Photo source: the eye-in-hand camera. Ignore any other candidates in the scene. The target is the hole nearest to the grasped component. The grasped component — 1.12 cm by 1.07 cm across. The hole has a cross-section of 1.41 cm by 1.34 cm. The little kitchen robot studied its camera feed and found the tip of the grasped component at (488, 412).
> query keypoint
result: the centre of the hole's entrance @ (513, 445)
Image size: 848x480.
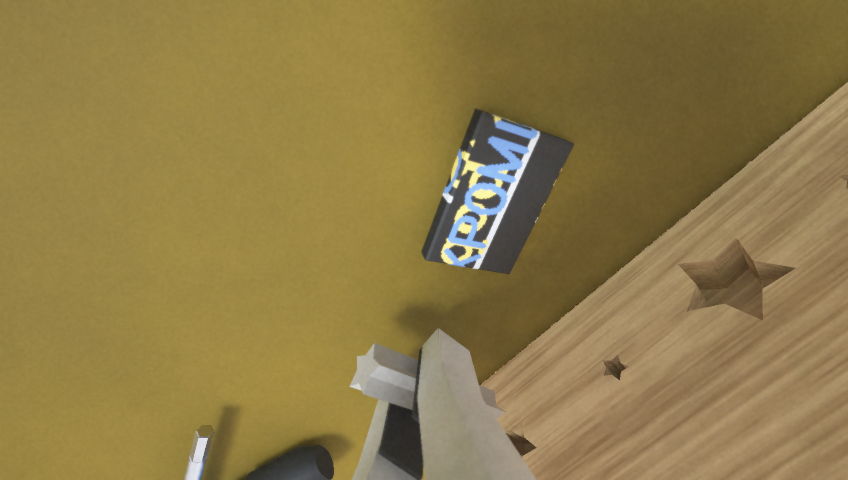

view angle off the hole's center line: 34 degrees
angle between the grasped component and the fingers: 67 degrees
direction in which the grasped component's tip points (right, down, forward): [0.74, 0.46, 0.49]
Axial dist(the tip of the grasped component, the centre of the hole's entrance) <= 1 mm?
no
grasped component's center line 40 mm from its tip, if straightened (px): (385, 353)
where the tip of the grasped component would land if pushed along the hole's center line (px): (513, 427)
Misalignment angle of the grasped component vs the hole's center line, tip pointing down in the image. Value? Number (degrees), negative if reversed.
-7
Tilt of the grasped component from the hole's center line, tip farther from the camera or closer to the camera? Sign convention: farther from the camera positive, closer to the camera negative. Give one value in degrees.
-4
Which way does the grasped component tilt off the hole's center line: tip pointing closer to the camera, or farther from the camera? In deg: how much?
closer, 4 degrees
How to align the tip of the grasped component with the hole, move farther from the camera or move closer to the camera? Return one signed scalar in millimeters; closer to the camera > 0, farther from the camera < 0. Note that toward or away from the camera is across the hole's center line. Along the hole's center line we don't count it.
2.0
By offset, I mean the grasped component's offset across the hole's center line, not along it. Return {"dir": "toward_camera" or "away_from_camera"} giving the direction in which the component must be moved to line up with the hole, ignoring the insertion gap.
{"dir": "toward_camera"}
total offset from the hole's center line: 4.9 mm
